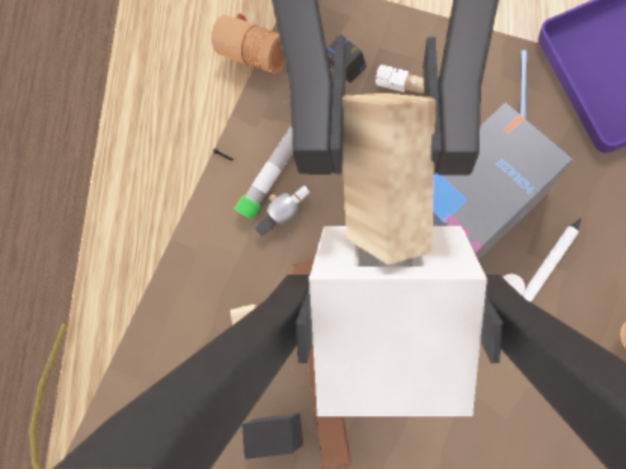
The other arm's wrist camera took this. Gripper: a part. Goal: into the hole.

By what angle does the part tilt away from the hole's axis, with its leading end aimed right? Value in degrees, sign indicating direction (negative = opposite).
1

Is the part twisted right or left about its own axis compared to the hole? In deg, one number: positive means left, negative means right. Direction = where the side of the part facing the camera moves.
-31

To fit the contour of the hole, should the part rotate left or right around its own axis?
left

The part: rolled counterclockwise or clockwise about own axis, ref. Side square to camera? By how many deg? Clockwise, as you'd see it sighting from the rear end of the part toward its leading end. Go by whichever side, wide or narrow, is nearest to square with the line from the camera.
32° counterclockwise

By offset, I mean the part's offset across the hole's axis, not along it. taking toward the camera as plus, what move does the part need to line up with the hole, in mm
-6.0 mm

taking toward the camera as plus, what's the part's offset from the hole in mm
+6.0 mm

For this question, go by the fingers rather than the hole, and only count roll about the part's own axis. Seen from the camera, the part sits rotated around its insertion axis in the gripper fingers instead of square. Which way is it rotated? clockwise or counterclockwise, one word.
counterclockwise

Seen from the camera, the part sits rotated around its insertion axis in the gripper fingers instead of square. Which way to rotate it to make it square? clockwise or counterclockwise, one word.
clockwise
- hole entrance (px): (387, 247)
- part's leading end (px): (387, 246)
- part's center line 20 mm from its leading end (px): (386, 170)
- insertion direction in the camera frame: [0.00, 0.92, 0.39]
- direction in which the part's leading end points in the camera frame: [0.03, 0.93, 0.37]
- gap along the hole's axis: 2.7 mm
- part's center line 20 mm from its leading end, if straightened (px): (388, 170)
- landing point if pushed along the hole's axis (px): (387, 256)
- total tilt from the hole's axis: 2°
